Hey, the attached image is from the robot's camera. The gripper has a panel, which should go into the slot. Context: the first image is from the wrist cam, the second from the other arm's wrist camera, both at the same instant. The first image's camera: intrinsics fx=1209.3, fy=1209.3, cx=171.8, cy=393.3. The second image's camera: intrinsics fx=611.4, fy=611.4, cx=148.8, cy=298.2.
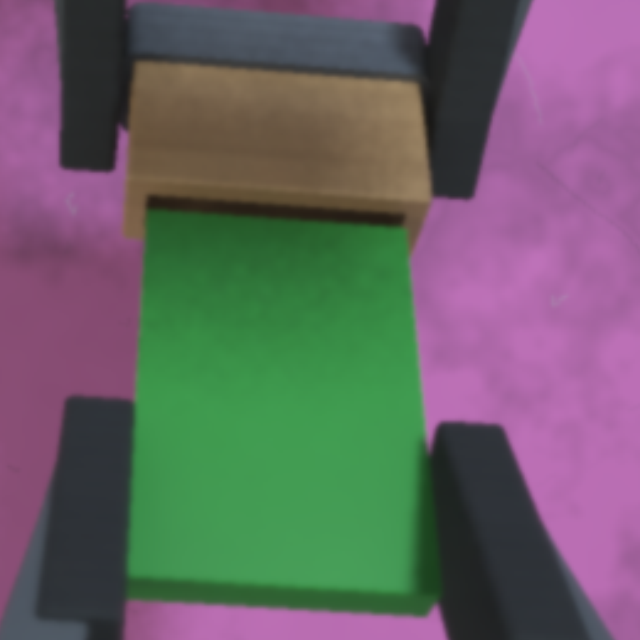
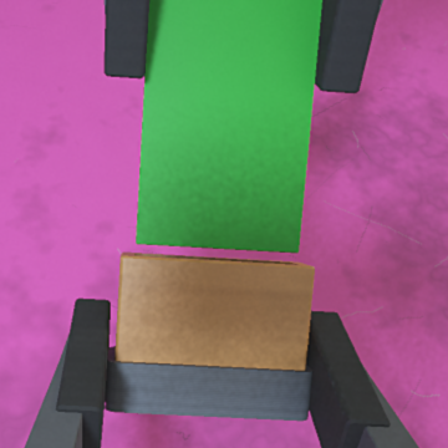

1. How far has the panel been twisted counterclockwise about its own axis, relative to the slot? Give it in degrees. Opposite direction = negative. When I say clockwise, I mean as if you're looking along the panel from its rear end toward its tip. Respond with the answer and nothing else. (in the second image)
0
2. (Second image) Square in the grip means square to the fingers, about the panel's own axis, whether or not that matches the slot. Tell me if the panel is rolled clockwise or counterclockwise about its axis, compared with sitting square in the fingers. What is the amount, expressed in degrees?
0°
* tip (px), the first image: [273, 234]
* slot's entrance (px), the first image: [273, 220]
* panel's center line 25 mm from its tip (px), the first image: [276, 398]
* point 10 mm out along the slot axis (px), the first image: [274, 281]
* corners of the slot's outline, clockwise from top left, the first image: [146, 194], [406, 213], [395, 246], [143, 227]
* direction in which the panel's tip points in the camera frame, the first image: [0.03, -0.84, 0.55]
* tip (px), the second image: [215, 247]
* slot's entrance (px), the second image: [214, 258]
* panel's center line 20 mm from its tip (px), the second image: [222, 148]
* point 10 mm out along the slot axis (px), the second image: [218, 209]
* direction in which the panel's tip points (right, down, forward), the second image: [-0.06, 0.99, 0.14]
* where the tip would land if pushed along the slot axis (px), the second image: [214, 258]
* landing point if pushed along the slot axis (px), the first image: [273, 220]
